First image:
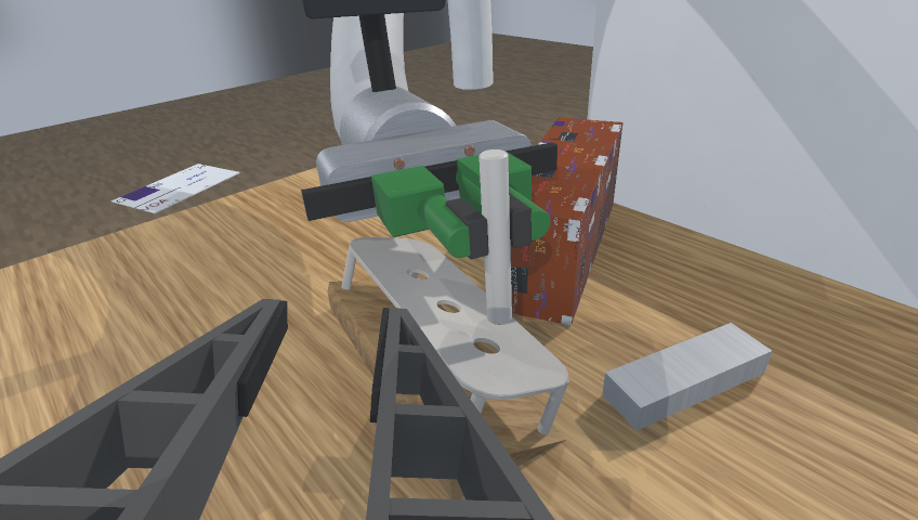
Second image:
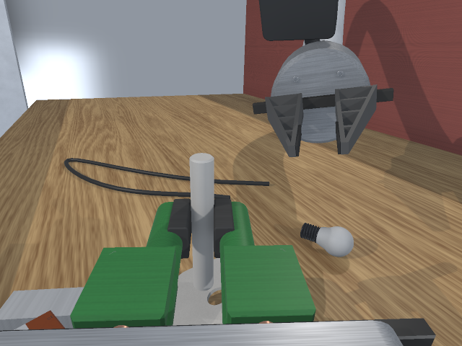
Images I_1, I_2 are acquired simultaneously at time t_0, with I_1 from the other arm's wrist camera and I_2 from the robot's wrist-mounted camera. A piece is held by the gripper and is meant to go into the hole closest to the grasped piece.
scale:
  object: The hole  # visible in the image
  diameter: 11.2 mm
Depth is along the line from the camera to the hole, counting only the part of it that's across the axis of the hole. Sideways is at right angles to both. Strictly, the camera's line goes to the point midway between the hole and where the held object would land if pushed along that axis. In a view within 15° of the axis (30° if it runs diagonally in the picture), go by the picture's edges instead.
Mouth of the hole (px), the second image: x=217, y=295
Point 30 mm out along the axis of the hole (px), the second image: x=197, y=251
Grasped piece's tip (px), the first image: x=499, y=318
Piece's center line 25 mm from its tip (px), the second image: x=202, y=243
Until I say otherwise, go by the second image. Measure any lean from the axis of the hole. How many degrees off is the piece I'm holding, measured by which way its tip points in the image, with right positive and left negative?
-18°
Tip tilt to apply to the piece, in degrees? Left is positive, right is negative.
-18°
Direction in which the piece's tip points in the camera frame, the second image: [-0.03, 0.91, 0.42]
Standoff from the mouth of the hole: 11.5 mm
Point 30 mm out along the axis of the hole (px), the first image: x=507, y=279
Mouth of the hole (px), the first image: x=486, y=345
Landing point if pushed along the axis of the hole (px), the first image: x=491, y=342
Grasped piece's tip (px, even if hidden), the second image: x=203, y=284
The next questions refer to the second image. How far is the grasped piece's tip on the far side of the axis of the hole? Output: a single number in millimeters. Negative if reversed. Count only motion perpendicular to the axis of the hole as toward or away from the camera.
-0.7
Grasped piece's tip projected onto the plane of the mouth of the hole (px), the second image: x=211, y=300
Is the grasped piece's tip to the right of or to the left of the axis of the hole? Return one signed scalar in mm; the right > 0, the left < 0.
-3.8
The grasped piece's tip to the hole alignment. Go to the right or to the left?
Right
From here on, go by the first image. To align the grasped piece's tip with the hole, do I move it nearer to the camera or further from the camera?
Nearer
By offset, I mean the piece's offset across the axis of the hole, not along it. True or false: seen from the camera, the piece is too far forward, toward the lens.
False
